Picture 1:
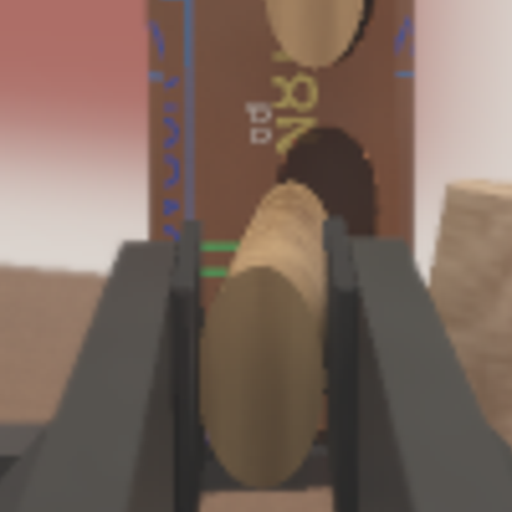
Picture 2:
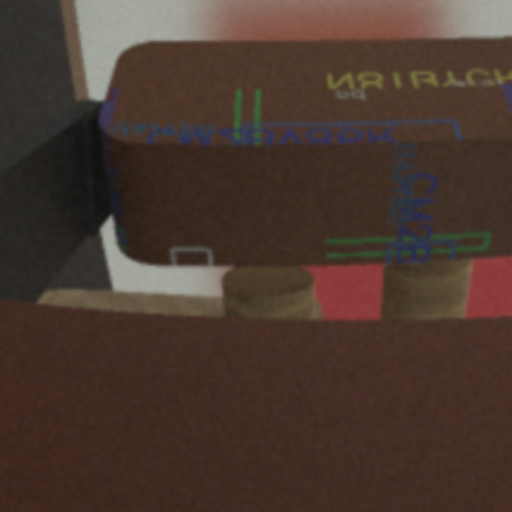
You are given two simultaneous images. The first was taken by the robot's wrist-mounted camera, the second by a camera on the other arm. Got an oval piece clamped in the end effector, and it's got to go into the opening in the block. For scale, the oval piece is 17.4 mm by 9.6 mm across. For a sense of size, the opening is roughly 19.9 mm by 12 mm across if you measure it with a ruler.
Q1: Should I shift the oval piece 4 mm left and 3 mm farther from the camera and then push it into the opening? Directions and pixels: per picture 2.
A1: No. That move goes the wrong way. Shift the oval piece 4 mm right and 3 mm farther from the camera. Then guide it straight in.
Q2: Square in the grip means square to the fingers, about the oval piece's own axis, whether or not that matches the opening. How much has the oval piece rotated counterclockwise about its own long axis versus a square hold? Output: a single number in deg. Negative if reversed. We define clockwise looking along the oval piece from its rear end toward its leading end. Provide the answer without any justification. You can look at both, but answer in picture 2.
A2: -0.1
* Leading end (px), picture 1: (291, 262)
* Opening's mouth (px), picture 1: (326, 210)
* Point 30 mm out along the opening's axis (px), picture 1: (320, 244)
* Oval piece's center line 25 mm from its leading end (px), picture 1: (281, 299)
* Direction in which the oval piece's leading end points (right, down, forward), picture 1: [0.05, 0.10, 0.99]
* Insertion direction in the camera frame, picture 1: [0.05, 0.10, 0.99]
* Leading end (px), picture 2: (267, 279)
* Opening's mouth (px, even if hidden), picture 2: (285, 195)
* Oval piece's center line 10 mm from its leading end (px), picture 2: (269, 315)
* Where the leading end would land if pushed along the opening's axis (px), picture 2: (265, 207)
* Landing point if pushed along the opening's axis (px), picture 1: (296, 241)
